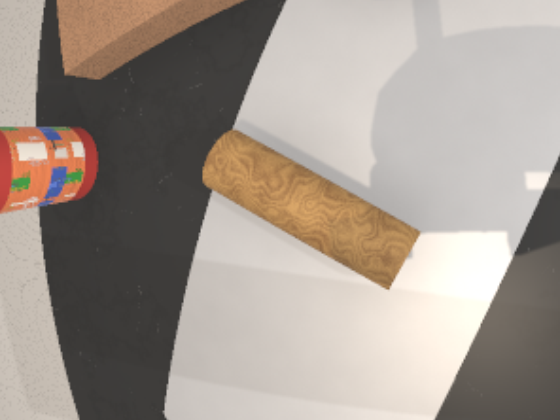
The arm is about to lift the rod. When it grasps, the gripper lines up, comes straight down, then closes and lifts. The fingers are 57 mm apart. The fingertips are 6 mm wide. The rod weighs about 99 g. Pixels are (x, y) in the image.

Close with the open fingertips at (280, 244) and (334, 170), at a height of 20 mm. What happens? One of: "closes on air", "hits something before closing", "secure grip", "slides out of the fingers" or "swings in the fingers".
secure grip
